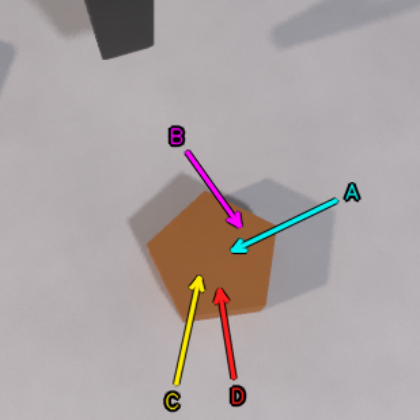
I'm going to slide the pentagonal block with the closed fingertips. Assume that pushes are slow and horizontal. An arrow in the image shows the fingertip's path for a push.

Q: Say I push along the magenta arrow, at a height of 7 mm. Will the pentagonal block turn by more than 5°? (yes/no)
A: yes
